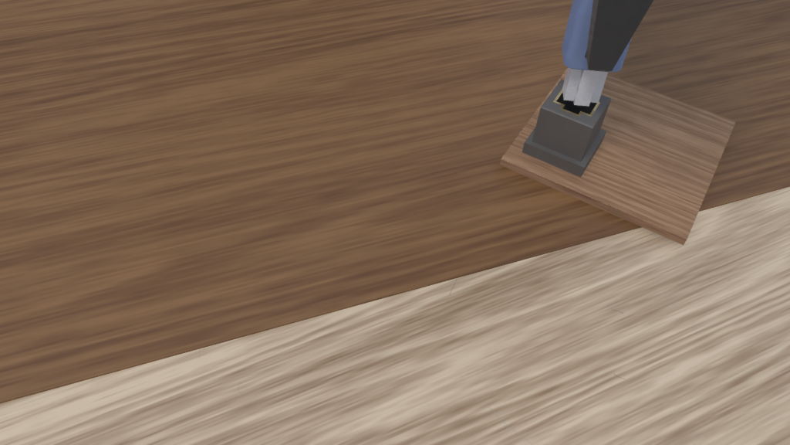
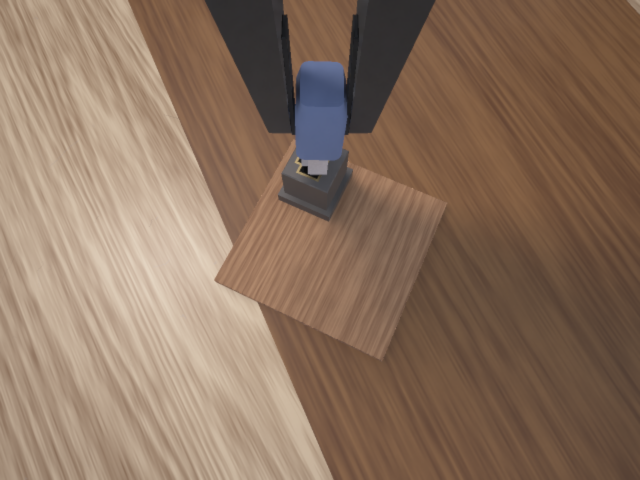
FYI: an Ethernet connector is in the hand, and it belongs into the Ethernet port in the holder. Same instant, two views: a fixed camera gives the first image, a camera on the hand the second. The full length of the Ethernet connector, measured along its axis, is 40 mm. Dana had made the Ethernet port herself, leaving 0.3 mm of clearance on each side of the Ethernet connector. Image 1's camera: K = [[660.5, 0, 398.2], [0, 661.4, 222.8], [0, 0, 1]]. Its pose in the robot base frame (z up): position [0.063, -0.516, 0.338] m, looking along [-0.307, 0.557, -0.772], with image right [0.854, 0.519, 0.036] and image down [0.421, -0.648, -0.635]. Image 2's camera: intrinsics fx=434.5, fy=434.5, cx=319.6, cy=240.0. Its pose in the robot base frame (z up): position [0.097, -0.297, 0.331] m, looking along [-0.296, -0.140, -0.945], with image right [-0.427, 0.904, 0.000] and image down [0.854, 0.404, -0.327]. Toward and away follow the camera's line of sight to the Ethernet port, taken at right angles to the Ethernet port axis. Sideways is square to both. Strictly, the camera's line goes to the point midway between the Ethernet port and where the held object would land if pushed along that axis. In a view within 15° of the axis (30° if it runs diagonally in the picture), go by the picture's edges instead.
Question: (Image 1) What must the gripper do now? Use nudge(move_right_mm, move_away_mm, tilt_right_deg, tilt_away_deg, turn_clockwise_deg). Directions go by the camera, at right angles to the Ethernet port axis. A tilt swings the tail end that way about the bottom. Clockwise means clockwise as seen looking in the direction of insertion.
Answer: nudge(-0.5, -0.8, 1, -2, 25)
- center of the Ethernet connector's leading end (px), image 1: (580, 96)
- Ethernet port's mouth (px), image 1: (576, 102)
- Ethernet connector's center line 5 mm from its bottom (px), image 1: (583, 83)
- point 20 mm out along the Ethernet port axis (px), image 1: (591, 53)
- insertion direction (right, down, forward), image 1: [-0.04, 0.64, 0.77]
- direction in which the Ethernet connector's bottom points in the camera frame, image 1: [-0.03, 0.67, 0.75]
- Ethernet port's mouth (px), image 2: (315, 161)
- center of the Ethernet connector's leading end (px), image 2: (317, 160)
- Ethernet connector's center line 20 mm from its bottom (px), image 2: (319, 127)
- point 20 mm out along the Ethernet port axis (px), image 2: (314, 130)
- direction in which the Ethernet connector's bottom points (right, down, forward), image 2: [-0.04, 0.34, 0.94]
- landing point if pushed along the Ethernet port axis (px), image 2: (317, 163)
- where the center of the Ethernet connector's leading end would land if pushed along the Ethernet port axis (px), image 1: (578, 101)
